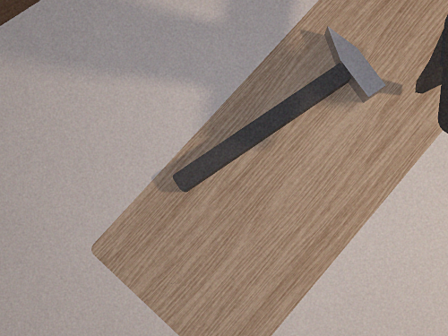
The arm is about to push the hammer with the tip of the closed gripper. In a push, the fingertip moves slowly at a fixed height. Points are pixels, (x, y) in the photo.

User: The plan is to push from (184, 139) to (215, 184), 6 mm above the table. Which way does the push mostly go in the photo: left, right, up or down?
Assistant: down

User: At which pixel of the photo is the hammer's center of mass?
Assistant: (342, 76)

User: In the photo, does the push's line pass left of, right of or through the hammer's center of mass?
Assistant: Left of it

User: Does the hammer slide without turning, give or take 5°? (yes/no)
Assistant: no
